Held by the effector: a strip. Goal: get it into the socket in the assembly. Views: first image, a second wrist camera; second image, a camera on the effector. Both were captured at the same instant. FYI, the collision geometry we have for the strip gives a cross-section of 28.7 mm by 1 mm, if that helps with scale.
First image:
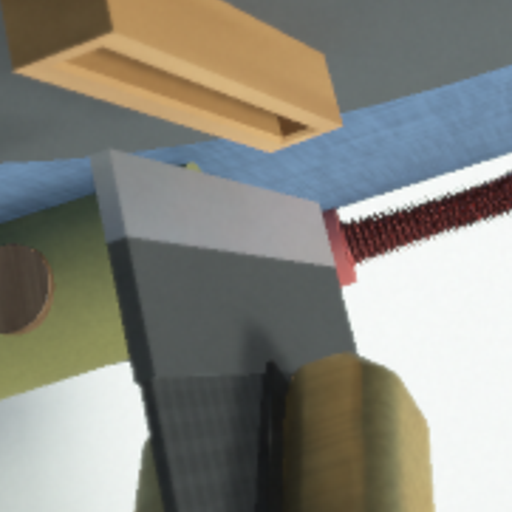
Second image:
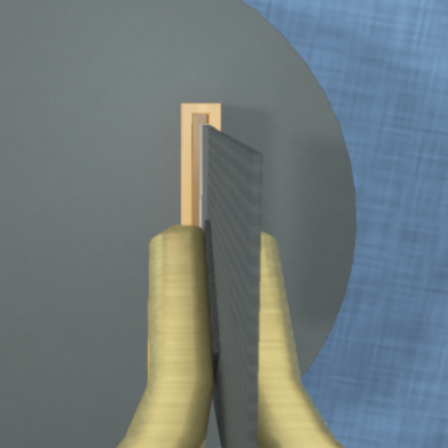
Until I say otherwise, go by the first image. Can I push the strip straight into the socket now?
Yes. It's lined up and straight, so guide it straight in.
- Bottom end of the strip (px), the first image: (222, 183)
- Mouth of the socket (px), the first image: (206, 103)
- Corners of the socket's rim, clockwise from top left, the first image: (59, 65), (99, 49), (313, 131), (283, 142)
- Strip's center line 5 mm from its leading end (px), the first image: (244, 276)
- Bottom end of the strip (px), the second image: (203, 229)
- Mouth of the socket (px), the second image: (200, 218)
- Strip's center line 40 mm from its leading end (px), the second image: (248, 361)
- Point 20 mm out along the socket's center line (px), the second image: (213, 256)
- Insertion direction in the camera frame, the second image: [0.00, -0.10, 0.99]
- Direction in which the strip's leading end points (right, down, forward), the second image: [0.00, -0.11, 0.99]
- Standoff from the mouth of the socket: 5 mm
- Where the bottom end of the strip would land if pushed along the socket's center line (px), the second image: (200, 222)
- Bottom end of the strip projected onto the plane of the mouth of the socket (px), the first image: (203, 102)
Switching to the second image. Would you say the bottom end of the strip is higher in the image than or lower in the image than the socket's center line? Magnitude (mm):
0 mm
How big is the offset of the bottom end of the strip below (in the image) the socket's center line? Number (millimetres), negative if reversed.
0
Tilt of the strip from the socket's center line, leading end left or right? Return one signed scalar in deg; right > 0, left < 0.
0
